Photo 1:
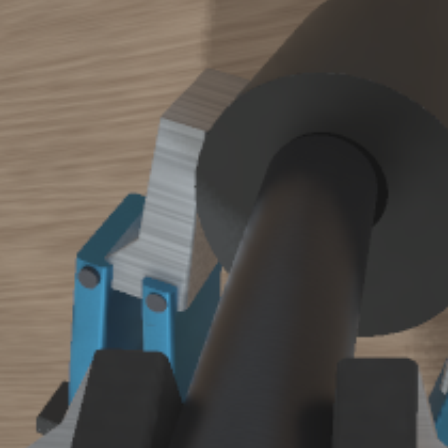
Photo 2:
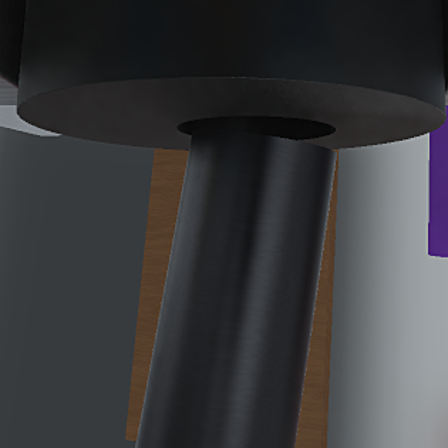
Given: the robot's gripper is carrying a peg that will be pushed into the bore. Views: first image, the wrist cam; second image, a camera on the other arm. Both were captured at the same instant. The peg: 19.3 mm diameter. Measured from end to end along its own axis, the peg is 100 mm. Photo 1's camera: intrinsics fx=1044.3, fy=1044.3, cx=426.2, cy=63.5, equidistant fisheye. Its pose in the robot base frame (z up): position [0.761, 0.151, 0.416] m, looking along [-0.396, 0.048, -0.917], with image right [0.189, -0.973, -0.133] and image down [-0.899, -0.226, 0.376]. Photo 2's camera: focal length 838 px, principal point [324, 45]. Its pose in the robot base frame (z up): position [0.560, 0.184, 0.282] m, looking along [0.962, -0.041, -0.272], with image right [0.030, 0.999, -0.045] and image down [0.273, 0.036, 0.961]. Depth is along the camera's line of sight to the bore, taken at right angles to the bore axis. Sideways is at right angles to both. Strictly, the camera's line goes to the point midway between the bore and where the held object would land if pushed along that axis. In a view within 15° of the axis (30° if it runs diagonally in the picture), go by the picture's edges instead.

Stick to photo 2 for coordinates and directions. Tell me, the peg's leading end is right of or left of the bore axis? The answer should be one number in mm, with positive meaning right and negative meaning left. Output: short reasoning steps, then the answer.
Tip at [265, 142], bore at [256, 129]
Gap along the axis ≈ 1.6 mm
Pushed straight in, it lands at [265, 130]
Its miss has a component of 8.5 px right
Scale that way ≈ 7.57 px/mm
Offset = 8.5 / 7.57 = 1.1 mm
Final answer: +1.1
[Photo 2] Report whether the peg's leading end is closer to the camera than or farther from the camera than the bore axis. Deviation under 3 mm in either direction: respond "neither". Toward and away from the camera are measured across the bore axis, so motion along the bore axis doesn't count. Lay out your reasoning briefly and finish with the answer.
Photo 2: tip at [265, 142], bore at [256, 129]
Photo 1: tip at [320, 186], bore at [328, 187]
Let g be the gap along the axis, d the offset away from photo 2's camera, and s the offset to the right in photo 2
s ≈ 1.1 mm
In photo 2 it looks 1.6 mm out along the axis: 0.99 g + 0.16 d = 1.6
In photo 1 it looks 0.5 mm out along the axis: 0.53 g - 0.84 d + 0.16 s = 0.5
Solving: g = 1.5 mm, d = 0.6 mm
Final answer: neither
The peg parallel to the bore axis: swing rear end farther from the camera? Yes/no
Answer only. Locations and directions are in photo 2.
No
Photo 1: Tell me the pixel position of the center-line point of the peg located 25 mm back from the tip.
[301, 262]
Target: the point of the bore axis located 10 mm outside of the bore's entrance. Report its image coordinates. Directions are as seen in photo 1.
[312, 215]
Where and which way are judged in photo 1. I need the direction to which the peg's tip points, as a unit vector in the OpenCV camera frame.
[0.02, -0.35, 0.94]
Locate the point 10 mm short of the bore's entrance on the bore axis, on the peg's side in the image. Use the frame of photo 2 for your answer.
[255, 206]
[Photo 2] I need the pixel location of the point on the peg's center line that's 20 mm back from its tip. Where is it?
[239, 298]
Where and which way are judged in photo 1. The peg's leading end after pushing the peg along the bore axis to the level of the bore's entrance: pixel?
[323, 182]
